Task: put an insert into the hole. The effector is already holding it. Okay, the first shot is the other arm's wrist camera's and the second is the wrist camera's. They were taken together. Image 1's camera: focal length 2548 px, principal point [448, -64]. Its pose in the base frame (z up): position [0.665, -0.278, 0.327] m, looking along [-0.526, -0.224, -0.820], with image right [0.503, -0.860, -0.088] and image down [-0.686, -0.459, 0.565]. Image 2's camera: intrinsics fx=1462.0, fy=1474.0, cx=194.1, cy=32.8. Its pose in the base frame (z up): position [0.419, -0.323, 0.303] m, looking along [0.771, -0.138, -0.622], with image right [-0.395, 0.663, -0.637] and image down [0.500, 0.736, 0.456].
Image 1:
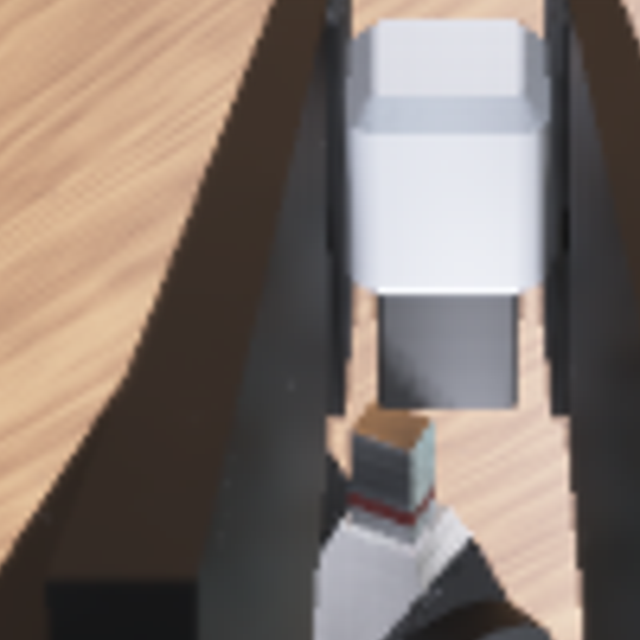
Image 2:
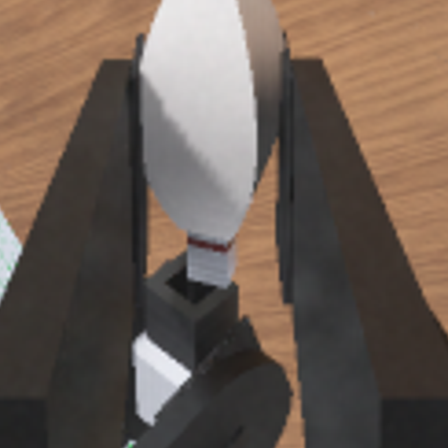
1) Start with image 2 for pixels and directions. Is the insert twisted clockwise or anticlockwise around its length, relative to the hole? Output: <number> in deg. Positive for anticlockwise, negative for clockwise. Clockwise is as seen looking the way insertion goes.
26

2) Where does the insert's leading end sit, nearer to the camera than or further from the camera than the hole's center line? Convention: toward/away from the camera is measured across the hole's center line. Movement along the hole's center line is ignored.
Nearer

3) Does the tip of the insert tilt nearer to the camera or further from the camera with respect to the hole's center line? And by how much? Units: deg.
0 degrees
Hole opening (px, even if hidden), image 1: [447, 368]
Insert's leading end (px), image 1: [391, 424]
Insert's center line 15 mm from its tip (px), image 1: [394, 589]
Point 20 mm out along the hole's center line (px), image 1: [447, 591]
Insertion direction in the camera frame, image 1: [0.00, -0.84, -0.55]
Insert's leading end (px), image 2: [212, 273]
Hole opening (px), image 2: [191, 284]
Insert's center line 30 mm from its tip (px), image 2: [211, 60]
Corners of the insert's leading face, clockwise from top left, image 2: [197, 258], [236, 267], [227, 288], [188, 279]
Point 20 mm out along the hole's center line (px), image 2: [189, 153]
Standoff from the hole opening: 4.6 mm
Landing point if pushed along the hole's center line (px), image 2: [212, 301]
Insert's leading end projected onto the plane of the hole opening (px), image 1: [390, 370]

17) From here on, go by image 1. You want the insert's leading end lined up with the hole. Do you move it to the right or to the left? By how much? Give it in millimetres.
Right, 3.6 mm
